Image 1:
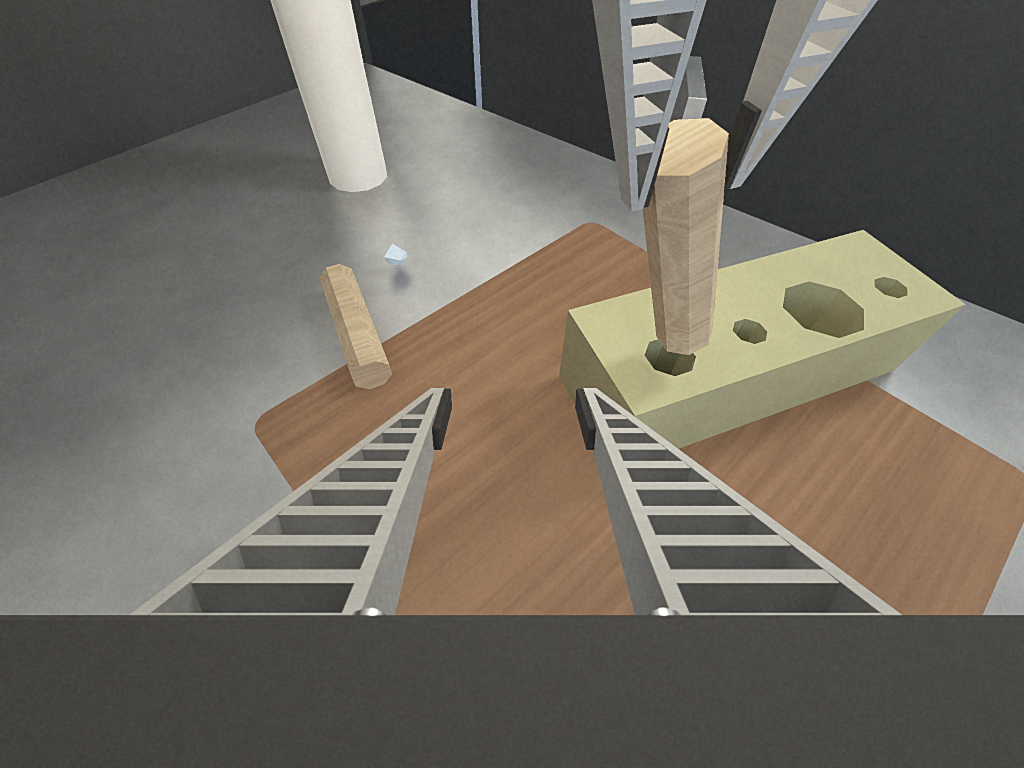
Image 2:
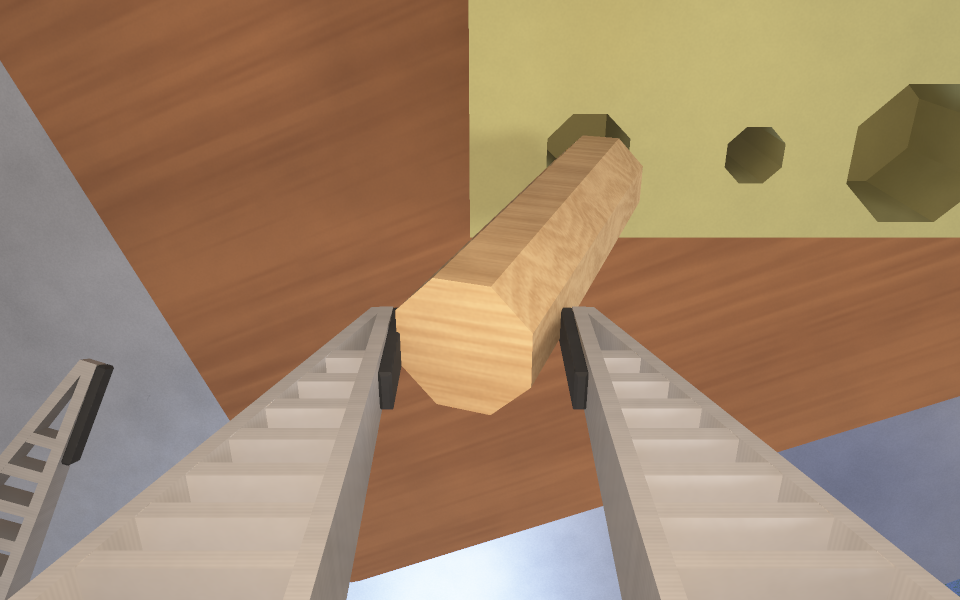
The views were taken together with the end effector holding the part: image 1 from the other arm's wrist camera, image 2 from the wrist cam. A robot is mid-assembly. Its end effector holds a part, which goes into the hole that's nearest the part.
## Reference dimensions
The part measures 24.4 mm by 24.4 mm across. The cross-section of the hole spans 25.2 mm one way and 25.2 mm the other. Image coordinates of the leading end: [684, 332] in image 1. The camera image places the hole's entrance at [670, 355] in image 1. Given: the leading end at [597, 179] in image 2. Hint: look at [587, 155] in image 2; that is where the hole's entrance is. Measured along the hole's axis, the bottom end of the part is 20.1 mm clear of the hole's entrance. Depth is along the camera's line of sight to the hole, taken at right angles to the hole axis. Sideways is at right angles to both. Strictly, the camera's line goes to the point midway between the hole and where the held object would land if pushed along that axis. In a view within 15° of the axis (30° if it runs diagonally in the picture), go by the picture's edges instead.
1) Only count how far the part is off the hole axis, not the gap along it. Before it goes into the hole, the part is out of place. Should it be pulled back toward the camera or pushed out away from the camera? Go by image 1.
Pushed out
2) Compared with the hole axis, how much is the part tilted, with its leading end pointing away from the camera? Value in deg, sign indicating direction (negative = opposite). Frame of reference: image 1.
16
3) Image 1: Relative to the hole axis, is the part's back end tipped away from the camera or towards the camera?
Towards
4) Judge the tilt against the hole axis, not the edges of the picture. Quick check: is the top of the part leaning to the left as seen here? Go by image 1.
Yes.
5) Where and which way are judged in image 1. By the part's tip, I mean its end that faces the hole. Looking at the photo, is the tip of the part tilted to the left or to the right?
To the right.
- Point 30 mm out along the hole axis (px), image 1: [687, 315]
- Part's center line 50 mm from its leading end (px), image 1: [683, 264]
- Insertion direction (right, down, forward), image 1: [0.00, 0.59, 0.80]
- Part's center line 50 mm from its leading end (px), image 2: [549, 239]
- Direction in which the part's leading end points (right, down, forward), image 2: [0.35, -0.41, 0.84]
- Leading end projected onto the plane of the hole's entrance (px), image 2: [588, 161]
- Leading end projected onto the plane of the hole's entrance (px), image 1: [672, 358]
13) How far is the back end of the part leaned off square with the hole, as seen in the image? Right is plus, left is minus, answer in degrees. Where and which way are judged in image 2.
-18°
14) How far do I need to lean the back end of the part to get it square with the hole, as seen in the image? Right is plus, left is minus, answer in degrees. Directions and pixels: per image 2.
18°
